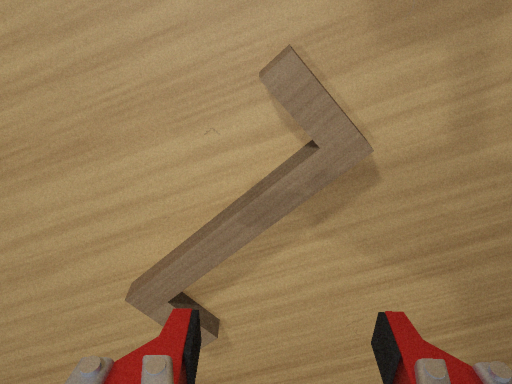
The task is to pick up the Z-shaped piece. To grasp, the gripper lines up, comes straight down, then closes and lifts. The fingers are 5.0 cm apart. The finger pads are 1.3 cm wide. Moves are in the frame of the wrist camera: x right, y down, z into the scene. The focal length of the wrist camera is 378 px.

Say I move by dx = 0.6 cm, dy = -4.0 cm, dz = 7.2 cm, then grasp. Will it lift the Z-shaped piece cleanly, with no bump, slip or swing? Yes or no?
Yes

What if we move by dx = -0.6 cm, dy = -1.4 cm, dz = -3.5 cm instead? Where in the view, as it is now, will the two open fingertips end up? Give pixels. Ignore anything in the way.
(144, 314) and (398, 317)

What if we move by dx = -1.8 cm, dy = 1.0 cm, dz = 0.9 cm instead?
(145, 347) and (305, 350)
